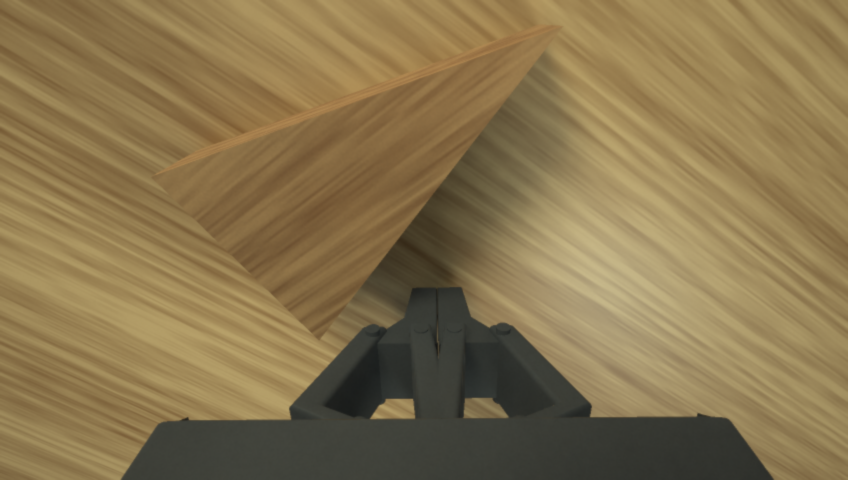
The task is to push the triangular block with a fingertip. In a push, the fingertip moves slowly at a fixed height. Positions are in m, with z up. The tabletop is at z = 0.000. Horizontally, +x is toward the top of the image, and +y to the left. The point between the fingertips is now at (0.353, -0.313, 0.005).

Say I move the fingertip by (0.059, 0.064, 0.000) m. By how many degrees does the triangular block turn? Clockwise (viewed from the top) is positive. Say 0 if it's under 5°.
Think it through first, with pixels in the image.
The push goes from (437, 312) to (244, 160).
In the image, it goes mostly left.
The center of mass is at (341, 181). Projected to the push's height, it's at (346, 172).
The push's line passes below the center of mass.
Pushing left, below the center of mass, turns it clockwise.
Answer: 61

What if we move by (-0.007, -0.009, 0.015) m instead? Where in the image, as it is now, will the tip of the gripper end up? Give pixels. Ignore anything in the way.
(463, 352)

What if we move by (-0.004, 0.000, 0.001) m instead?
(437, 323)

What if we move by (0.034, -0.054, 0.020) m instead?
(617, 257)
